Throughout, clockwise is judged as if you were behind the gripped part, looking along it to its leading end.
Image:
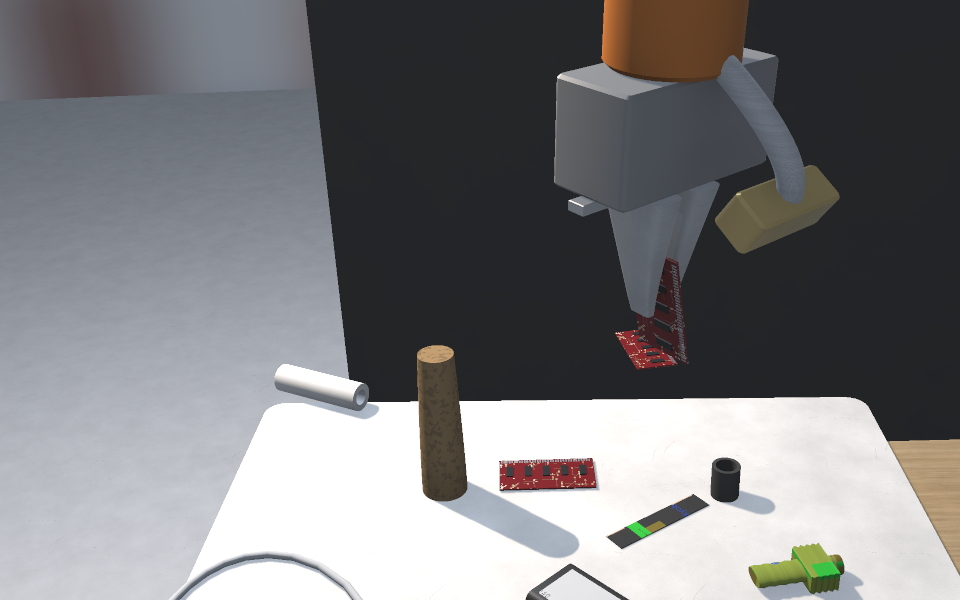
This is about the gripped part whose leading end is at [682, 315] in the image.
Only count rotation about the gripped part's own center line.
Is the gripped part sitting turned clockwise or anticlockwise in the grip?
clockwise

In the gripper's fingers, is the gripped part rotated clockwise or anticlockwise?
clockwise

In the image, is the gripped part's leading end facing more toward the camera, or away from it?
toward
